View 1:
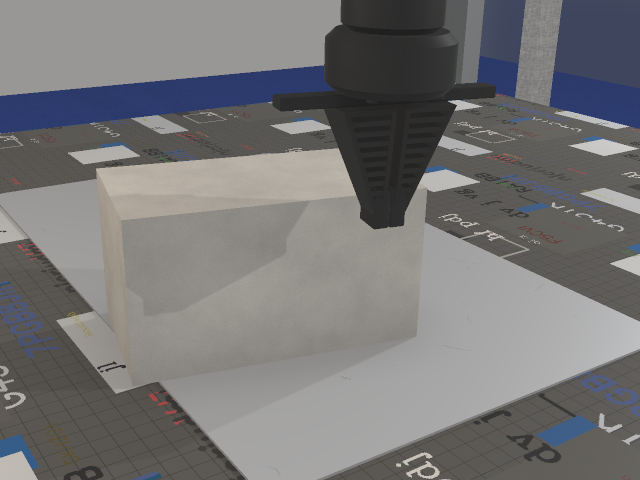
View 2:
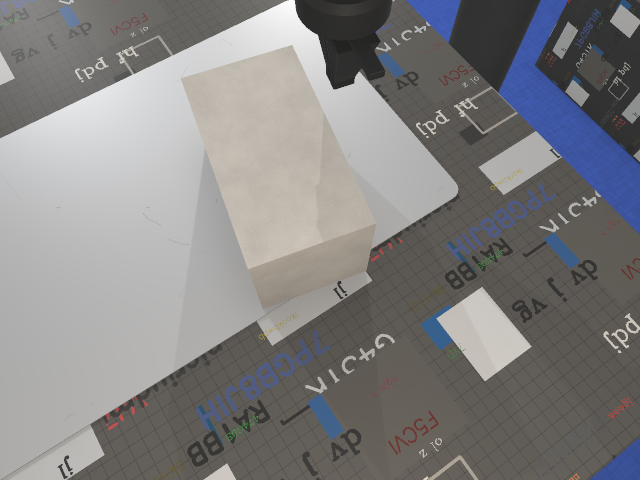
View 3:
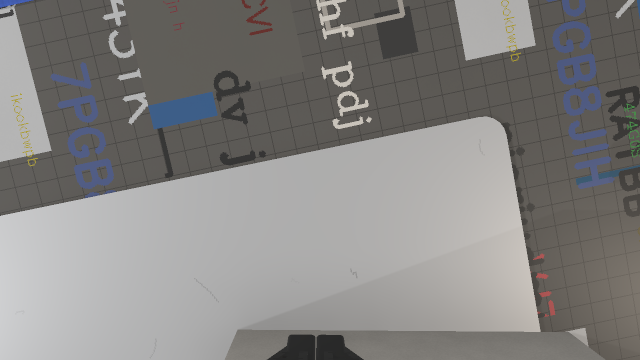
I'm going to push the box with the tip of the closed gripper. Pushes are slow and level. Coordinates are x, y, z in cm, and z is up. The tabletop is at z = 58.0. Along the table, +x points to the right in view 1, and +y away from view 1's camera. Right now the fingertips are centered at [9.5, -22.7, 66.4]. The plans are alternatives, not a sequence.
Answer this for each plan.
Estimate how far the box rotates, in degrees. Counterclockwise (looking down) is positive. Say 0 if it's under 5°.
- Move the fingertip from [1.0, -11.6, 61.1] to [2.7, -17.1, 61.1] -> 0
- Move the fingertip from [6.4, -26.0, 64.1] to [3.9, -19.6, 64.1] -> 0
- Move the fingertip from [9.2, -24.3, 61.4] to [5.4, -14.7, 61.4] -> 21
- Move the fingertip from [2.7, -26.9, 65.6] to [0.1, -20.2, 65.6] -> -19
